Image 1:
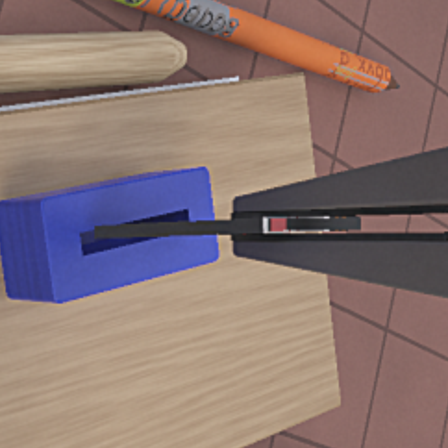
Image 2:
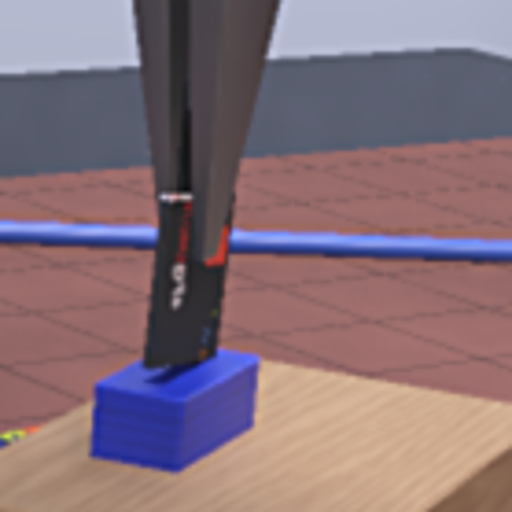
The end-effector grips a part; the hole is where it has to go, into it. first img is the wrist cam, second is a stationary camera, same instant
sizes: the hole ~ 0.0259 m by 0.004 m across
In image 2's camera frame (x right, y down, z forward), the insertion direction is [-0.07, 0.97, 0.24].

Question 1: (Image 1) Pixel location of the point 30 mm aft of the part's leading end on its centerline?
(303, 224)
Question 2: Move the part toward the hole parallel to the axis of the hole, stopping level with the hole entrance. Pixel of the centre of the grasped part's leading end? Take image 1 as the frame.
(138, 231)
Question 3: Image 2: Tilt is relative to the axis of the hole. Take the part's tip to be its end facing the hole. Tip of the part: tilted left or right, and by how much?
Left by 2°
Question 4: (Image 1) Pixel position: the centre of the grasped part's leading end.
(142, 231)
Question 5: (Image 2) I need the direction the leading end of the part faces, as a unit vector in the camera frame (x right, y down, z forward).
[-0.10, 0.98, 0.16]
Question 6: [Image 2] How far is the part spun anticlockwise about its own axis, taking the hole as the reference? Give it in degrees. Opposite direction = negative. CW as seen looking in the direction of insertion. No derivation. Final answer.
-9
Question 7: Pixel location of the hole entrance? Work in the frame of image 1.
(137, 231)
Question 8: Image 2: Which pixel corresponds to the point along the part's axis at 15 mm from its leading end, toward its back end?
(188, 283)
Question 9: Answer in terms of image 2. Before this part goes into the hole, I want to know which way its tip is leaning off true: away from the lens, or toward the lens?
Toward the lens
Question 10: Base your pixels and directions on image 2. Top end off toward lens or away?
away
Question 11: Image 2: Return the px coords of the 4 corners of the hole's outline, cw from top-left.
(142, 382), (194, 353), (214, 357), (162, 385)
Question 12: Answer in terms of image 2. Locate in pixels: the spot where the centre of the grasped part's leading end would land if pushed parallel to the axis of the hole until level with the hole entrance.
(179, 369)
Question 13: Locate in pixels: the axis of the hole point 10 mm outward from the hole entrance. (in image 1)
(180, 230)
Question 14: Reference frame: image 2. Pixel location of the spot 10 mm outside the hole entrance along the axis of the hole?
(183, 317)
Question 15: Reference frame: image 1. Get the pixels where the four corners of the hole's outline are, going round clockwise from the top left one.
(79, 232), (188, 208), (190, 230), (82, 256)
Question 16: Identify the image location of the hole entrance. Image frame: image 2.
(179, 369)
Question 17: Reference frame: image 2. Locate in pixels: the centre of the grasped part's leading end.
(179, 363)
